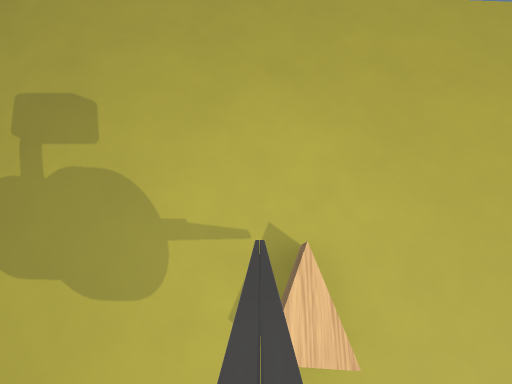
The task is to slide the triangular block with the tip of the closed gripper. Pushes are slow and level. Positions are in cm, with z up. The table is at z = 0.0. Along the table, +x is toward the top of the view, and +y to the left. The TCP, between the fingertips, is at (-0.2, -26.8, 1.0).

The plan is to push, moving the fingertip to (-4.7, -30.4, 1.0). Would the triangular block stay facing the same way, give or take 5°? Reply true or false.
false

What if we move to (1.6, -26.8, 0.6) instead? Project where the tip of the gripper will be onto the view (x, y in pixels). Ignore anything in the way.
(259, 219)
